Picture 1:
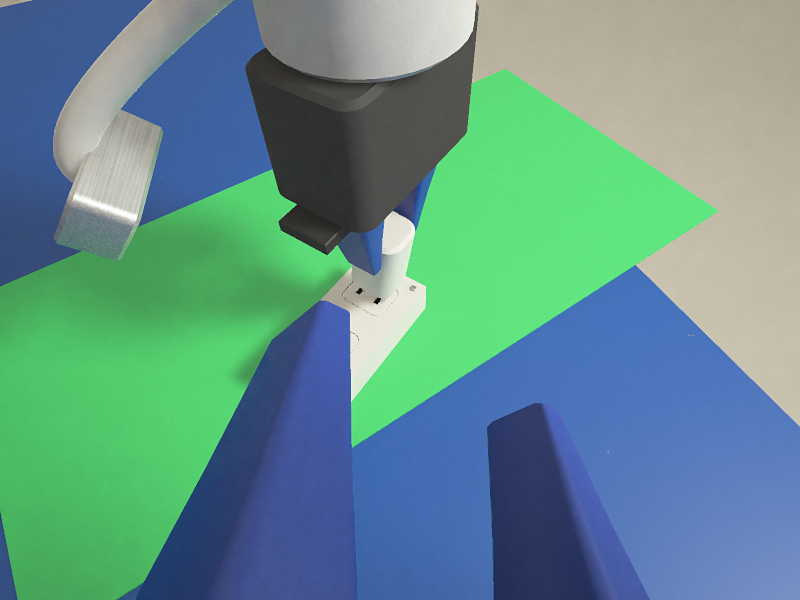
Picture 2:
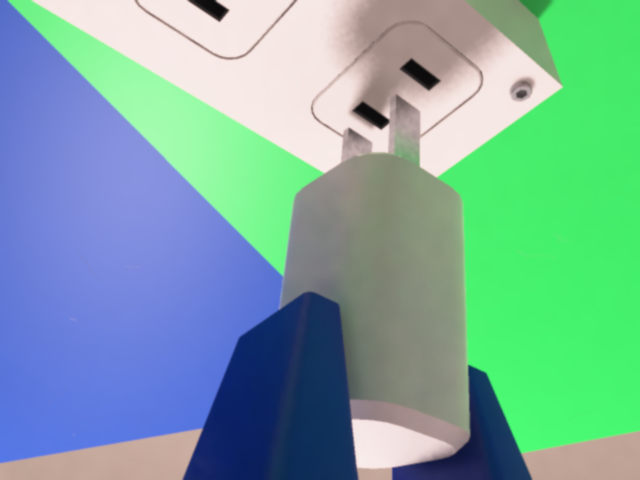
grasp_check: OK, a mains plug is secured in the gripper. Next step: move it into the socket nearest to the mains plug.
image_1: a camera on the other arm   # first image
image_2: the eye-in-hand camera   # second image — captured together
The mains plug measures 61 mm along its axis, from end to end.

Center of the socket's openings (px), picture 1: [370, 294]
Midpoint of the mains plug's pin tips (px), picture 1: [375, 294]
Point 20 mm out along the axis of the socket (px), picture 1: [367, 272]
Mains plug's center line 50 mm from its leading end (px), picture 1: [383, 241]
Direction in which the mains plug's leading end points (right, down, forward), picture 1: [-0.10, 0.53, 0.84]
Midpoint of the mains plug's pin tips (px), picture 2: [381, 119]
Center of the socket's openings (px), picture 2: [395, 96]
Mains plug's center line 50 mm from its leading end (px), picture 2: [368, 372]
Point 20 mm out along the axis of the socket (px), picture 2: [404, 172]
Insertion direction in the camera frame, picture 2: [-0.01, -0.78, 0.62]
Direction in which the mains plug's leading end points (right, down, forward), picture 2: [0.09, -0.85, 0.52]
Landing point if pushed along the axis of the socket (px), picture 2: [380, 108]
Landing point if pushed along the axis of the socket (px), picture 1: [375, 297]
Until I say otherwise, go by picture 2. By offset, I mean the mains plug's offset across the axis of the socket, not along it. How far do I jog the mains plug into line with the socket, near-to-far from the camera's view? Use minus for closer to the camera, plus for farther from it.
-2.6 mm
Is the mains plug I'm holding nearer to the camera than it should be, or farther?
It's farther than it should be.
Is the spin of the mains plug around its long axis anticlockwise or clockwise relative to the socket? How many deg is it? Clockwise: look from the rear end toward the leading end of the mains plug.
0 degrees
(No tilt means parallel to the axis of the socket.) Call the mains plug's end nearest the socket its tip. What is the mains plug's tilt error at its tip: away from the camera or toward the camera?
The tip is off by 6° toward the camera.
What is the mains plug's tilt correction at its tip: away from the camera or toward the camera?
The tip needs 6° away from the camera.
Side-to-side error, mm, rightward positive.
-3.1 mm
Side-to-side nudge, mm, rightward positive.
3.1 mm
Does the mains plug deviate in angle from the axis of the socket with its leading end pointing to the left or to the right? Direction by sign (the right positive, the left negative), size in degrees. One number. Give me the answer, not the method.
6
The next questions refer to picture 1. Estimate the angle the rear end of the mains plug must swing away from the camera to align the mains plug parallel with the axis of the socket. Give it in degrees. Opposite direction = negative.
5
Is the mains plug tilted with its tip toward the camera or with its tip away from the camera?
It's tilted 5° with its tip away from the camera.
